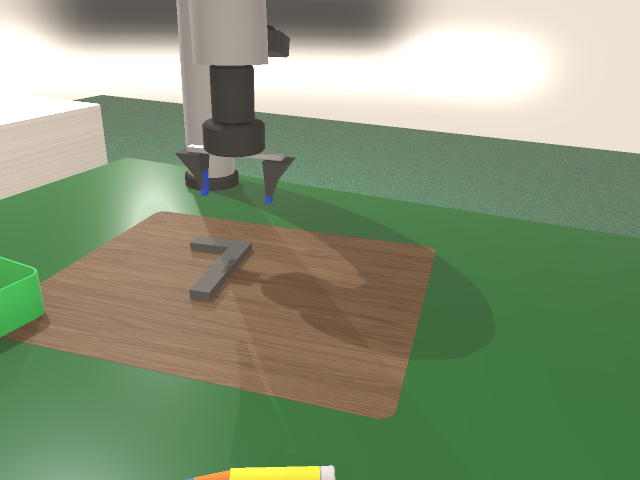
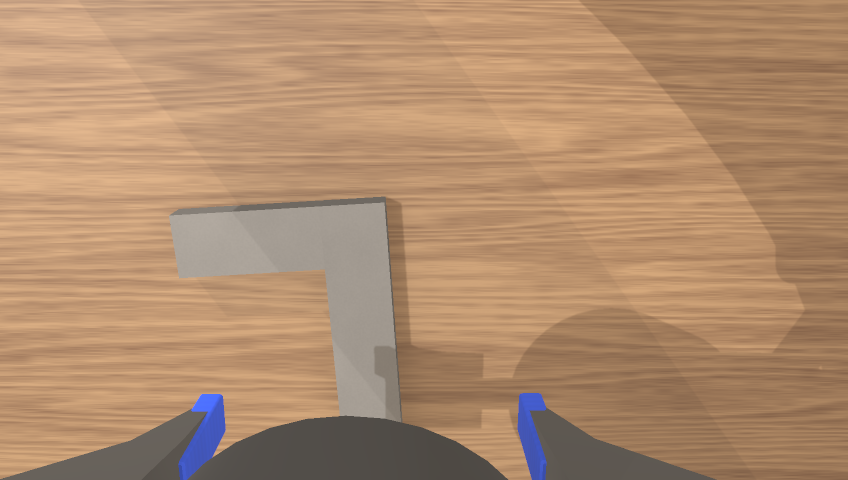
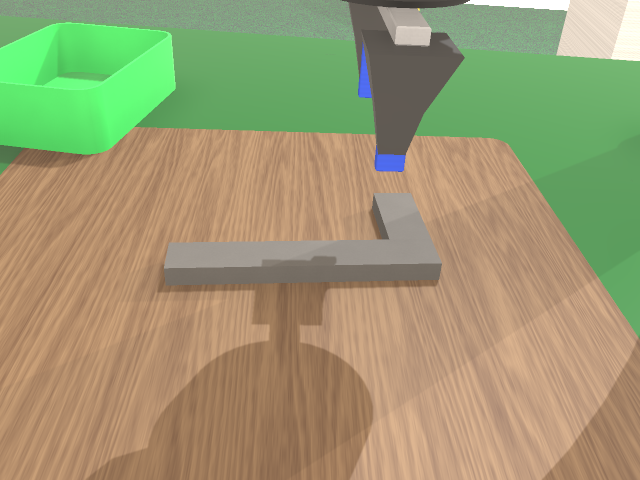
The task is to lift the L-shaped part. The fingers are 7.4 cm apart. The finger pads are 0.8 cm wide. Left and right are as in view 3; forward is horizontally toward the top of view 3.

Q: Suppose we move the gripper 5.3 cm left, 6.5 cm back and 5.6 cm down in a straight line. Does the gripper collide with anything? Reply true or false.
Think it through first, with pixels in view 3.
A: Path of the gripper's tip: (377, 127) to (243, 320)
Height above the table: 8.1 cm to 2.5 cm
Nothing is in the way.
Answer: false
